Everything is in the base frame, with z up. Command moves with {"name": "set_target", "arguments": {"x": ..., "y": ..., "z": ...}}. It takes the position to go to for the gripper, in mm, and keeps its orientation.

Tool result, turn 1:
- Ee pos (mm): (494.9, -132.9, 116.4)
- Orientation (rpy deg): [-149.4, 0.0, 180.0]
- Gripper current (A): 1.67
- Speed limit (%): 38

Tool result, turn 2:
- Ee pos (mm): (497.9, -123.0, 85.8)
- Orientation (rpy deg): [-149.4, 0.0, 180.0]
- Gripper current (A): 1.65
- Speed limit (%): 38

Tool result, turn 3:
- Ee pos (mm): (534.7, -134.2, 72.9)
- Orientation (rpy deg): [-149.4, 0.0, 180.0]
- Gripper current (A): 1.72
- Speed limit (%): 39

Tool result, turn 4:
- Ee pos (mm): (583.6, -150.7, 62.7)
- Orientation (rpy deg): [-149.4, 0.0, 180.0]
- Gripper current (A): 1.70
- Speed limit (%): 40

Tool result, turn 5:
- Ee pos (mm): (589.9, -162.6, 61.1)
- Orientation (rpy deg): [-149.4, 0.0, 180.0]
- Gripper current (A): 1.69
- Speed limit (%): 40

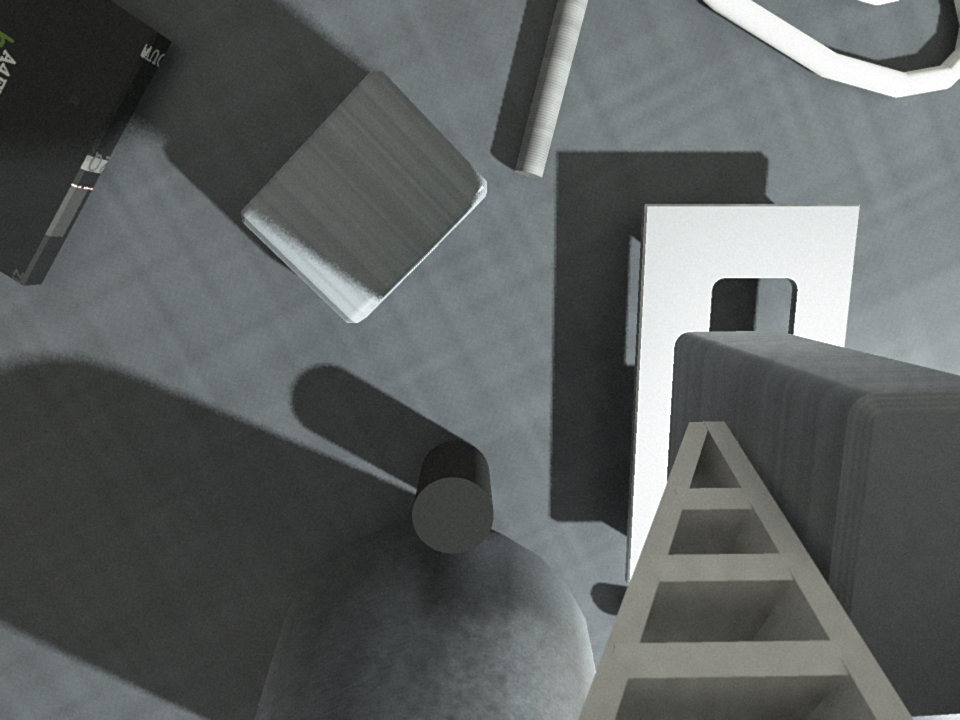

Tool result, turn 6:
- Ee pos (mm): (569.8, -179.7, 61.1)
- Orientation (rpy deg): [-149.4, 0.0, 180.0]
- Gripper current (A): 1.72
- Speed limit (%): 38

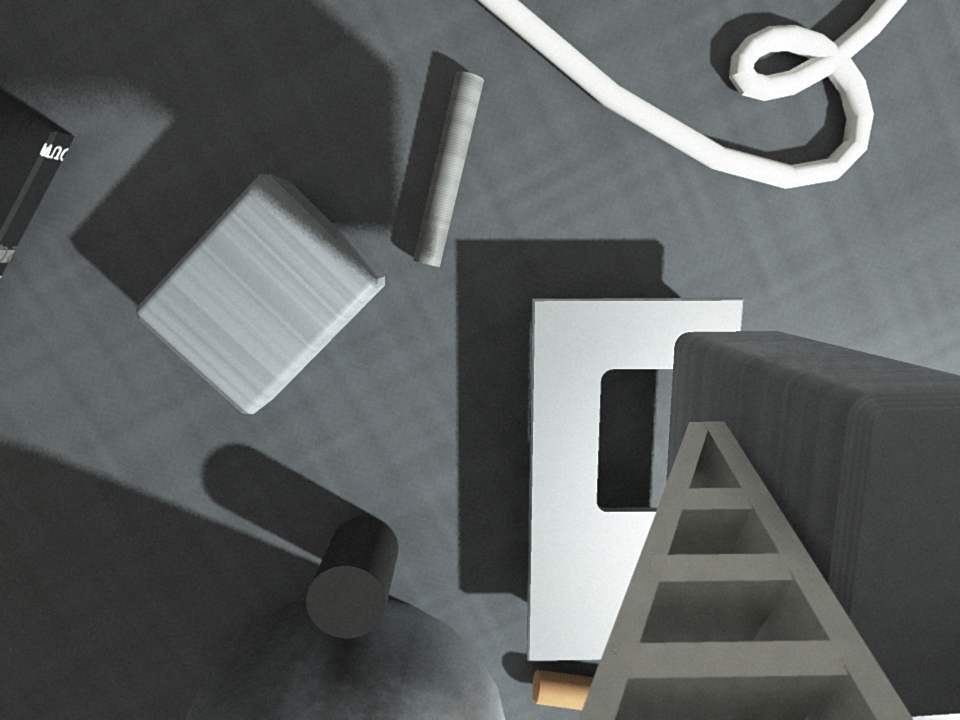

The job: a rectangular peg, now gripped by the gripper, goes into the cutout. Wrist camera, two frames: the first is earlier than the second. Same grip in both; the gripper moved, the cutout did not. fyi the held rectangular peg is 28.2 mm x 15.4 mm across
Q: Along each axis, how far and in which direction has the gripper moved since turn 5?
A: (-20.1, -17.1, 0.0)

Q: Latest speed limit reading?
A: 38%
